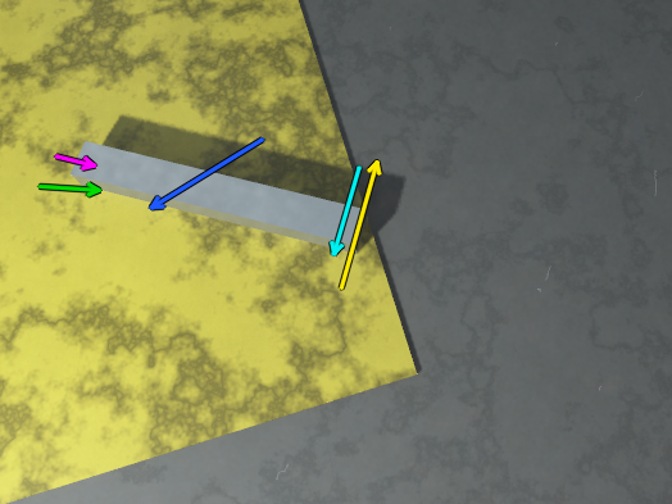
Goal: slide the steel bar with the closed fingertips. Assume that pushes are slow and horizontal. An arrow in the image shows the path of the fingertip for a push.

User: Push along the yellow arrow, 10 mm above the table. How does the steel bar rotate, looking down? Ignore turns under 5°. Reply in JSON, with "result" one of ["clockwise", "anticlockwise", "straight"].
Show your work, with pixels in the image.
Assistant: The push goes from [341, 287] to [377, 162].
In the image, it goes mostly up.
The center of mass is at [219, 197].
The push's line passes right of the center of mass.
Pushing up, right of the center of mass, turns it counterclockwise.
Answer: {"result": "anticlockwise"}
